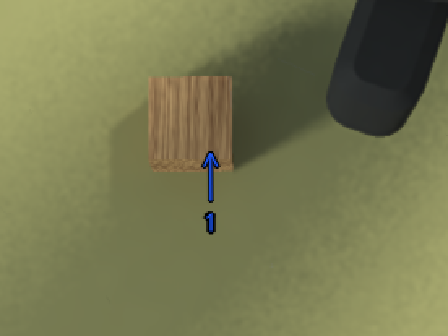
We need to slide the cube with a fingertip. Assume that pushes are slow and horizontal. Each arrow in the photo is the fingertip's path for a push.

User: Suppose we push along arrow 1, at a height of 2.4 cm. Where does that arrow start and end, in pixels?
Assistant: From [210, 200] to [210, 153]

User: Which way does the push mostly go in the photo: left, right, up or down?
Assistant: up

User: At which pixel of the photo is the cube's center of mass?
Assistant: [191, 125]

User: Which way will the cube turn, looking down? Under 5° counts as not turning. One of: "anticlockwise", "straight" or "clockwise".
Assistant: anticlockwise
